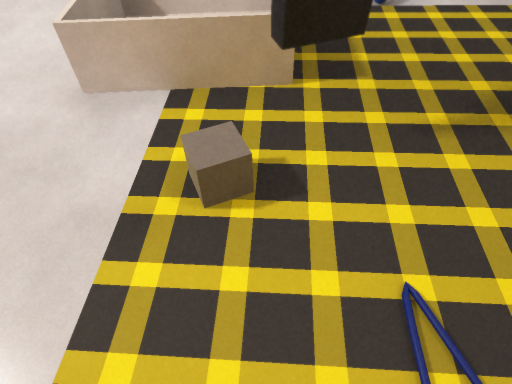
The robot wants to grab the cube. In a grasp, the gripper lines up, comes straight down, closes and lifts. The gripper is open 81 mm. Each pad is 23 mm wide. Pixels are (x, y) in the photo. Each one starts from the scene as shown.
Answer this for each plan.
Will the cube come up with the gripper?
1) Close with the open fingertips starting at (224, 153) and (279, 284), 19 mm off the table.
No
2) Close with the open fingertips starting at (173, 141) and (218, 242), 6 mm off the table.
Yes
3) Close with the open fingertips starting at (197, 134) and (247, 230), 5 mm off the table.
Yes
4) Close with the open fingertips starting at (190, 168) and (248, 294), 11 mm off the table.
No
